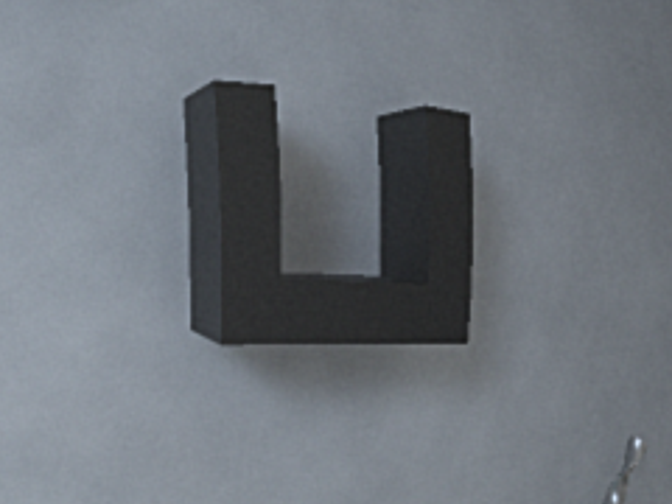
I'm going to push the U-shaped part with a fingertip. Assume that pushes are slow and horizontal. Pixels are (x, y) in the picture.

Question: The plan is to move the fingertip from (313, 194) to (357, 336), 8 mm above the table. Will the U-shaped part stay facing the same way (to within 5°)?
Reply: Yes
